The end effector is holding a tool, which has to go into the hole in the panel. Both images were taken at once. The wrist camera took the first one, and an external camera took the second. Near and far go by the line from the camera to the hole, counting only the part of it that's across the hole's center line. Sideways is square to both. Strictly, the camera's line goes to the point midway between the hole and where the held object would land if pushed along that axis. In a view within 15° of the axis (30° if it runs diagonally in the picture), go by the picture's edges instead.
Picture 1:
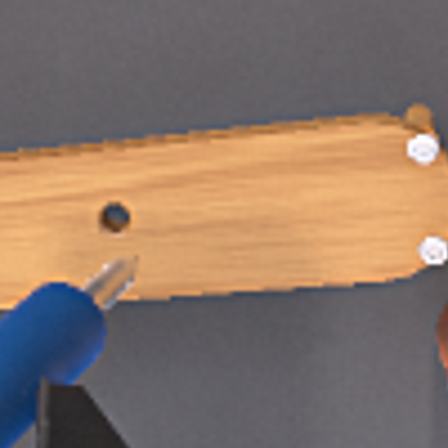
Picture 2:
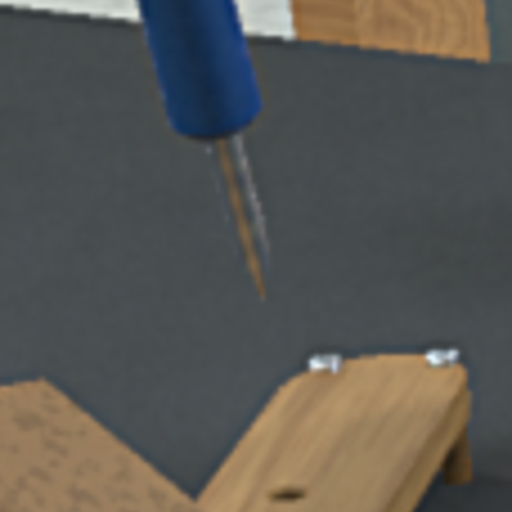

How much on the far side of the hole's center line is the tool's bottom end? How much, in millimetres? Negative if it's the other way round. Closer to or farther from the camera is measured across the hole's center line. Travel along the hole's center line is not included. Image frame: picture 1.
-7
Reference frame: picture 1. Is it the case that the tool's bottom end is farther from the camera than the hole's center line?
No
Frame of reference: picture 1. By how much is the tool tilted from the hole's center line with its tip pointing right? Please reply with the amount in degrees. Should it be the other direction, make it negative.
11
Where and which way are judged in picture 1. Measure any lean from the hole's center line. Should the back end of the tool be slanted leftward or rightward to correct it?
It should be slanted rightward.
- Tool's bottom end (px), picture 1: (136,257)
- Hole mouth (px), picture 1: (114,219)
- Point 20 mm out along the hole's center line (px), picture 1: (95,257)
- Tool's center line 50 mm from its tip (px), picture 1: (8,376)
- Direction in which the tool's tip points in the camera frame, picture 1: [0.42, -0.24, 0.87]
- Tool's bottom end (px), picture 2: (264,297)
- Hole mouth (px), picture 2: (288,492)
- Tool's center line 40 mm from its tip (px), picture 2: (201,58)
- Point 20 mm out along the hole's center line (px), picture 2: (270,366)
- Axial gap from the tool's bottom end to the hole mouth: 28 mm
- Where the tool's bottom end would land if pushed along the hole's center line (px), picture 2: (288,471)
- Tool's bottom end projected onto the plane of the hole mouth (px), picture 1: (159,204)
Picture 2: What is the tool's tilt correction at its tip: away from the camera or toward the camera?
The tip needs 10° toward the camera.
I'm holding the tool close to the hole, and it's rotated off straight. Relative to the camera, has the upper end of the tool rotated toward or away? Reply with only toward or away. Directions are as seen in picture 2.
toward
